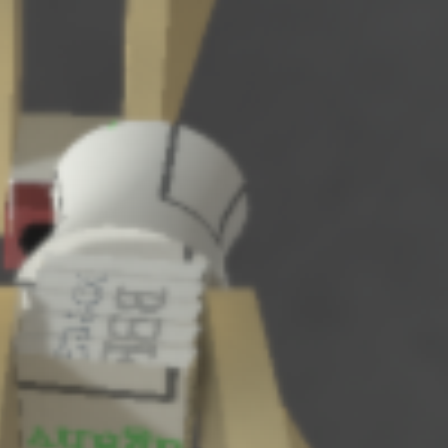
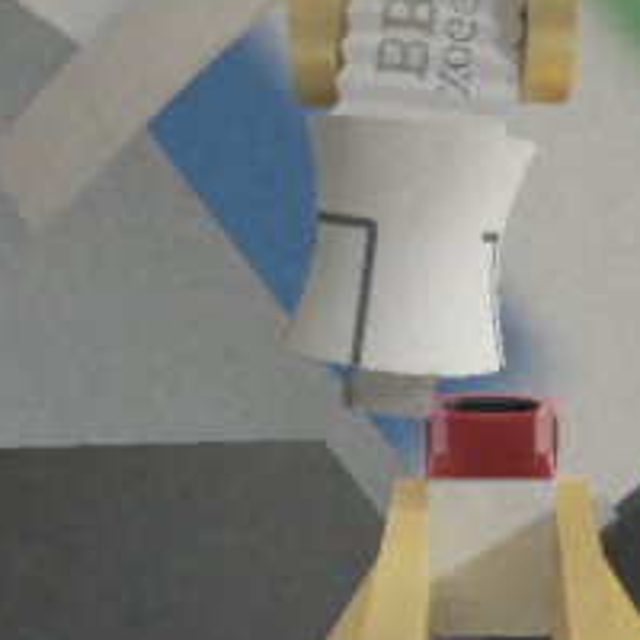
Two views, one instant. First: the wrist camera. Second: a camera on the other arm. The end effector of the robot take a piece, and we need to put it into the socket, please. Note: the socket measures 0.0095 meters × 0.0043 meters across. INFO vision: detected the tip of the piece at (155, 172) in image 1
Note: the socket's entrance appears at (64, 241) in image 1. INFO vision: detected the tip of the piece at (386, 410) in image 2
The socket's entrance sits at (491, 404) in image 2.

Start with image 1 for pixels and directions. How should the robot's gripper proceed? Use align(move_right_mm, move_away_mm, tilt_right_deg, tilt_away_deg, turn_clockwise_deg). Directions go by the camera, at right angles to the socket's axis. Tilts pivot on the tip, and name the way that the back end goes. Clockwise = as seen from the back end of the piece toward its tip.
align(-10.0, 10.4, 8, -3, 2)
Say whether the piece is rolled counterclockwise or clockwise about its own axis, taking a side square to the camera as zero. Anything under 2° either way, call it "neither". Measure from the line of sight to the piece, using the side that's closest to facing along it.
Counterclockwise
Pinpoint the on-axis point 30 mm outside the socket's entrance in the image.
(52, 407)
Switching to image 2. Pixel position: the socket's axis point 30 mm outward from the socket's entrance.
(493, 113)
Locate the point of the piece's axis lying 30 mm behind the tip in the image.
(429, 81)
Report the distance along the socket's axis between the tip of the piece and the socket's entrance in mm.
3 mm
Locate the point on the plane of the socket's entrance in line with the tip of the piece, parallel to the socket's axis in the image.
(387, 439)
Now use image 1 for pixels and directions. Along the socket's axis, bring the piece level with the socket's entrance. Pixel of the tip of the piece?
(154, 160)
